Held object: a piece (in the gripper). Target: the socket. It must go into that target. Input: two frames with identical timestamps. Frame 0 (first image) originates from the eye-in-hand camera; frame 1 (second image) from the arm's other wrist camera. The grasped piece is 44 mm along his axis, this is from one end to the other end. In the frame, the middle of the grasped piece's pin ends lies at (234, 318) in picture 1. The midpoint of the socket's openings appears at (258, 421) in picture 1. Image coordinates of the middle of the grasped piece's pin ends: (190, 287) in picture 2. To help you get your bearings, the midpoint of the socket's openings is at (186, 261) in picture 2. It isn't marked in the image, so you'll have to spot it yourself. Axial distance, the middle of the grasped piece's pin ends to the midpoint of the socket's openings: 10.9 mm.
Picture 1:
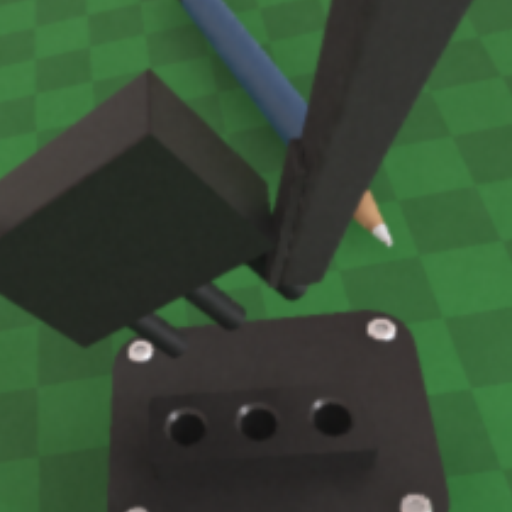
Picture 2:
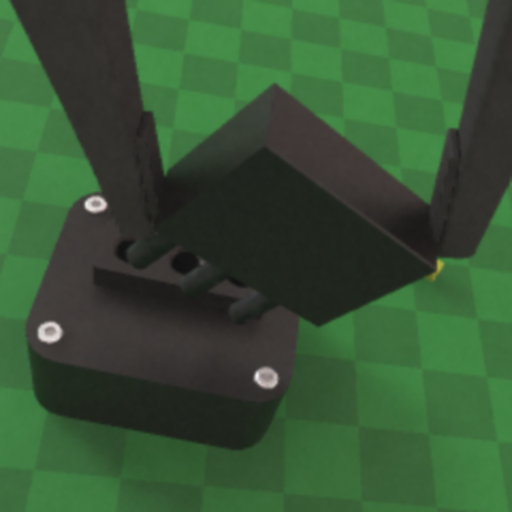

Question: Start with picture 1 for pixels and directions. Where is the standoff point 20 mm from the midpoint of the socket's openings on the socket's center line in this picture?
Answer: (248, 355)

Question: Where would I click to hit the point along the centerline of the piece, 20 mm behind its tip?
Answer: (157, 258)

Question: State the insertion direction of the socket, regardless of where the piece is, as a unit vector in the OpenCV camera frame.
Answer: [0.22, 0.59, 0.78]

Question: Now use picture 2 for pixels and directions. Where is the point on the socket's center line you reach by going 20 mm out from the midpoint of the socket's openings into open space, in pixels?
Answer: (197, 200)

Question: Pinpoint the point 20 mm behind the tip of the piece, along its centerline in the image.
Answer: (258, 244)

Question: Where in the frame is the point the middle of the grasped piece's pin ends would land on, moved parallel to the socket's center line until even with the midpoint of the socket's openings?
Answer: (184, 316)

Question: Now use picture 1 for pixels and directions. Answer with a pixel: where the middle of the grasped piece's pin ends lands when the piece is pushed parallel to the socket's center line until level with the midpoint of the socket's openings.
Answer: (240, 354)

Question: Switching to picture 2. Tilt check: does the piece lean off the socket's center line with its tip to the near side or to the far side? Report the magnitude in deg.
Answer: far side, 1°

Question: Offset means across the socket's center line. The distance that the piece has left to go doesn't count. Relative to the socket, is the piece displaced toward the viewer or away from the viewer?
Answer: Toward the viewer

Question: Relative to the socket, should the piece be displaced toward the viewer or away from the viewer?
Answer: Away from the viewer

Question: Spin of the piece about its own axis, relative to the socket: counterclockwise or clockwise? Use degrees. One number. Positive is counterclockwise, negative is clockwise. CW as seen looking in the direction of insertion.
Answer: 2

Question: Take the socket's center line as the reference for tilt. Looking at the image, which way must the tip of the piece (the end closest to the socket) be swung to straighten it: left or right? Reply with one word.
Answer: right

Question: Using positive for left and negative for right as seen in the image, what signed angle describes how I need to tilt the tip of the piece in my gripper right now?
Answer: -30°

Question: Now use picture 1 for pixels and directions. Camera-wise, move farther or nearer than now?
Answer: Nearer
